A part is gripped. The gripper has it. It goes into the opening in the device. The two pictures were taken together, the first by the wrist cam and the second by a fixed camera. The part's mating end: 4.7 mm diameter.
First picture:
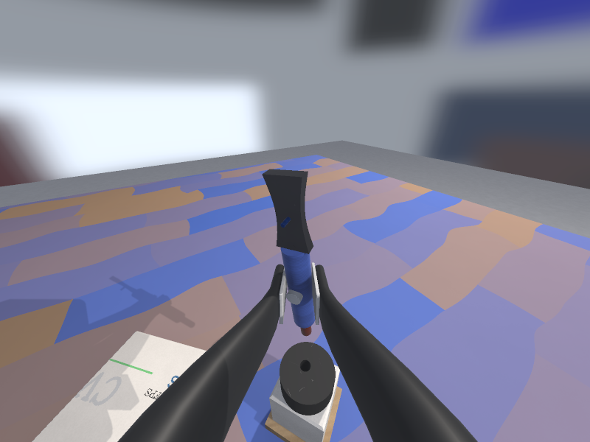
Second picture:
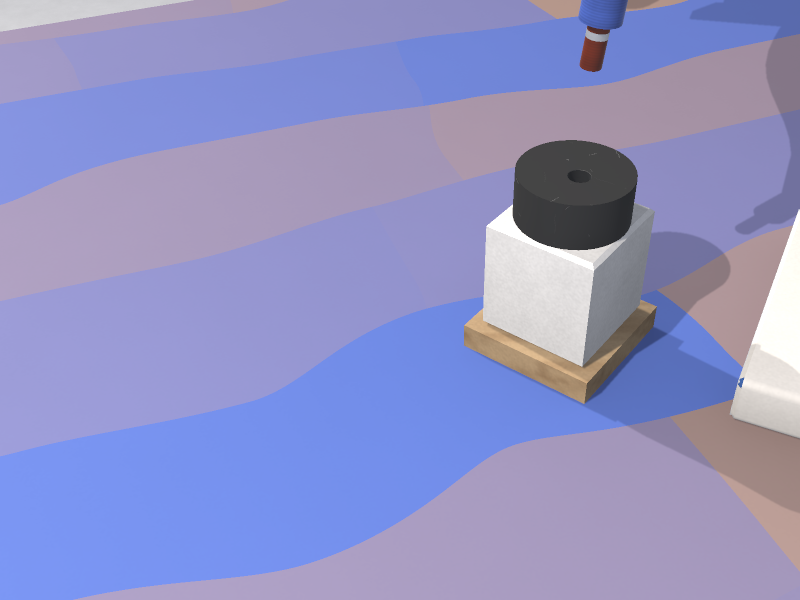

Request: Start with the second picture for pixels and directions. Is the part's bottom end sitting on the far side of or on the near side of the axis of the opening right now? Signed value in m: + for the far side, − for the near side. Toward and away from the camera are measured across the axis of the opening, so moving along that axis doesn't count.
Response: -0.0012

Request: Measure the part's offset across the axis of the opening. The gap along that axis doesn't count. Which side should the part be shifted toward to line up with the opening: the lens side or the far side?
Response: the far side

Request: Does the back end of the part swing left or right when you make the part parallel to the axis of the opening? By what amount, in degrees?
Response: Left, 6 deg

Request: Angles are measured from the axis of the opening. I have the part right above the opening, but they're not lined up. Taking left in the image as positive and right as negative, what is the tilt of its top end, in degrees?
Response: -6°

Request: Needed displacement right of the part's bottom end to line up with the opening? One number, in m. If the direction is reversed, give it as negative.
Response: 0.0001
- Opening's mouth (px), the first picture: [305, 365]
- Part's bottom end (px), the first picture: [306, 331]
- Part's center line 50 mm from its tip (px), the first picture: [294, 241]
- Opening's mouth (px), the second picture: [579, 176]
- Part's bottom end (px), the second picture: [590, 66]
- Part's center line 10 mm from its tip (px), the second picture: [600, 20]
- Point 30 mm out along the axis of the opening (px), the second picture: [592, 51]
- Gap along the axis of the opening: 0.0271 m
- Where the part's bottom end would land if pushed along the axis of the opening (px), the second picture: [578, 178]
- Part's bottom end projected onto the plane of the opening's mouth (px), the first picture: [305, 363]
